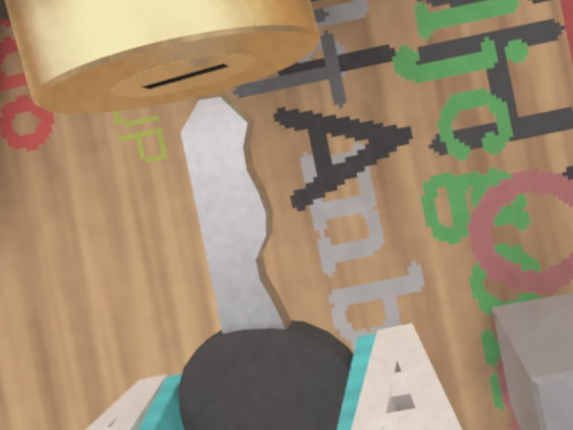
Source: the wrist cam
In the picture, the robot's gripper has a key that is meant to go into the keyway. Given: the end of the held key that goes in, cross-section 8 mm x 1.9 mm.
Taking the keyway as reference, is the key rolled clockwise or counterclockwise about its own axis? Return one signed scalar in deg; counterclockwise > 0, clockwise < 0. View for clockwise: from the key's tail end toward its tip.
12
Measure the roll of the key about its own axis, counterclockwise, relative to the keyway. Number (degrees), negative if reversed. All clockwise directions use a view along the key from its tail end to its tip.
12
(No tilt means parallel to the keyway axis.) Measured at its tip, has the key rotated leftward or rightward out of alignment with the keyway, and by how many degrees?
Rightward, 4°
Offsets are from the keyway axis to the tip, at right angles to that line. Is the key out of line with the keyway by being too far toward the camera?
No
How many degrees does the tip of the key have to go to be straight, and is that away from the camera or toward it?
11°, away from the camera
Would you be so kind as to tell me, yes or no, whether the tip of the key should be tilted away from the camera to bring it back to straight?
Yes
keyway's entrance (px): (185, 76)
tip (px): (213, 97)
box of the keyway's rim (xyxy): [140, 62, 229, 88]
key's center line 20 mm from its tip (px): (250, 281)
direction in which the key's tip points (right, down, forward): [-0.16, -0.97, -0.17]
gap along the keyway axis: 2.1 mm
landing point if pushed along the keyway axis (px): (208, 78)
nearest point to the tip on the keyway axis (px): (191, 96)
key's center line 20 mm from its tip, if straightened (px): (265, 284)
